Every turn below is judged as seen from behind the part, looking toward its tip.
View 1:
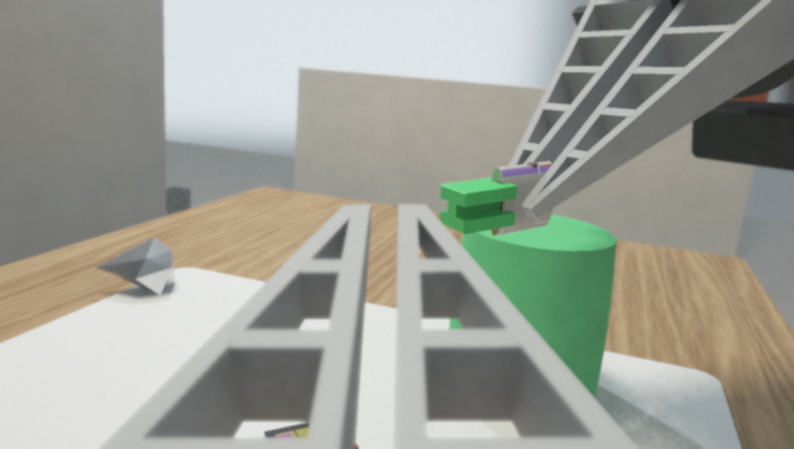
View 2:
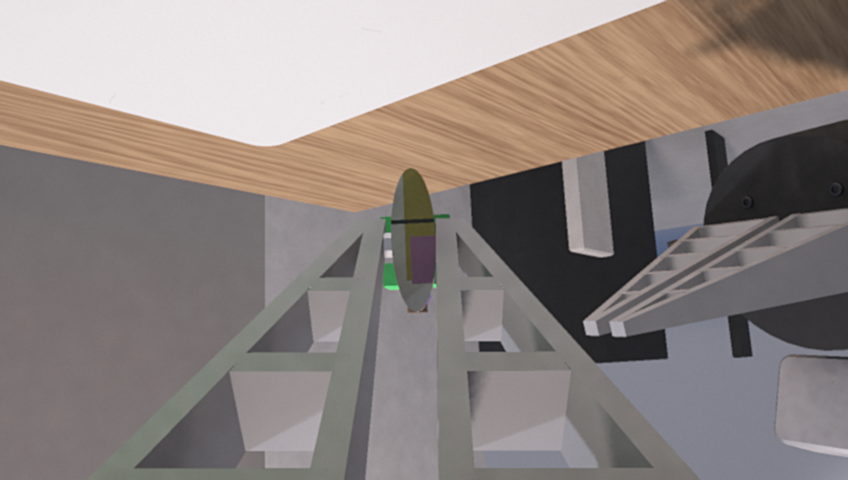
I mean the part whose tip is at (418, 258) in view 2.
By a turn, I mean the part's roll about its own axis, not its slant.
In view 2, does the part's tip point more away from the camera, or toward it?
away
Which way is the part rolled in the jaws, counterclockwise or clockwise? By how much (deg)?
counterclockwise, 2 degrees
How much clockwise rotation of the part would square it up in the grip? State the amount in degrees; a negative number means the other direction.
+2
